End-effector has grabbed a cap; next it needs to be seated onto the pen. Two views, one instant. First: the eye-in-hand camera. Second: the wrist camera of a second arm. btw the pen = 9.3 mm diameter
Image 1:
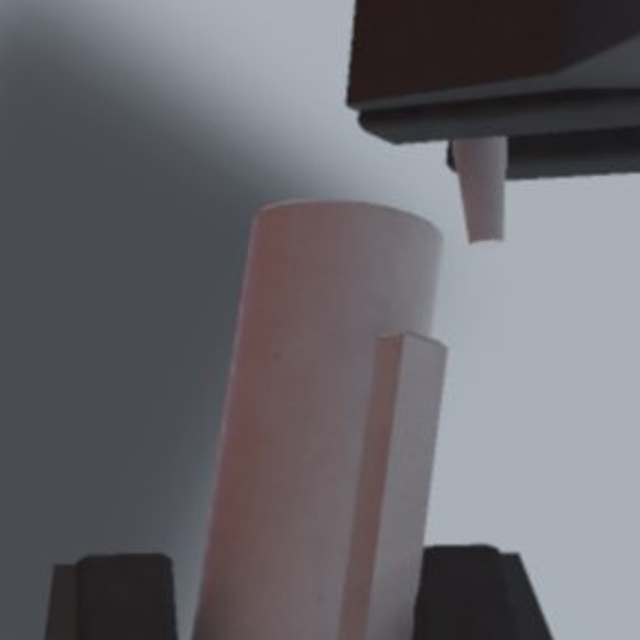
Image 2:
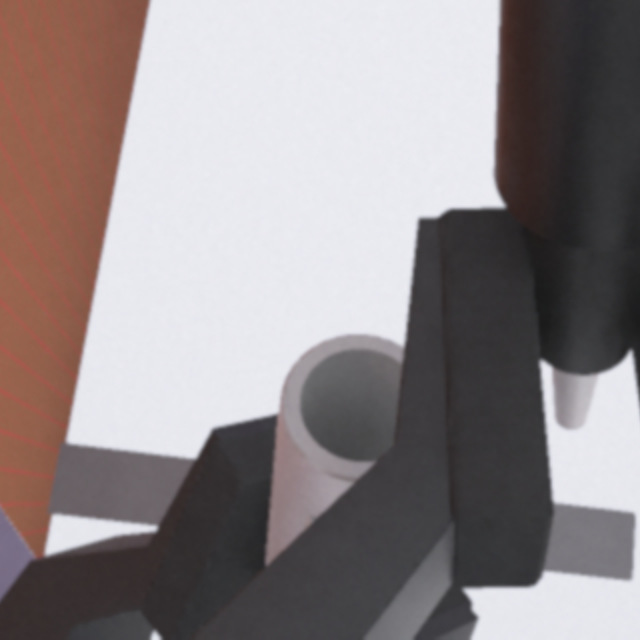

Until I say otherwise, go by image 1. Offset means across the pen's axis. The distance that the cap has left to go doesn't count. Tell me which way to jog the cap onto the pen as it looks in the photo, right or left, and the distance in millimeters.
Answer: Right, 10.3 millimeters

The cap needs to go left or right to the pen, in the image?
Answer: Right

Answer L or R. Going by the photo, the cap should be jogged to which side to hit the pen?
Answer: R

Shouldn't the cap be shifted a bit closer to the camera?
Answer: No

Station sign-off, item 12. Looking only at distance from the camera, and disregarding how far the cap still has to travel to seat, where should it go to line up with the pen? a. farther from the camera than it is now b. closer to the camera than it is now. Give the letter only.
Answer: a

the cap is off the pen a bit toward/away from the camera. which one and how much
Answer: toward, 14.5 mm

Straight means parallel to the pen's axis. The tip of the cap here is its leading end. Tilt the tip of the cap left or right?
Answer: Left

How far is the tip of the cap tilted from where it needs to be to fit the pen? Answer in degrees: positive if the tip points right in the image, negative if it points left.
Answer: +10.4°

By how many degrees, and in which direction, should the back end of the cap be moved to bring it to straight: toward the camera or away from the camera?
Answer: 3.0°, away from the camera

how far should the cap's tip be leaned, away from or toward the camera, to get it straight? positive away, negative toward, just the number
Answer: -3.0°
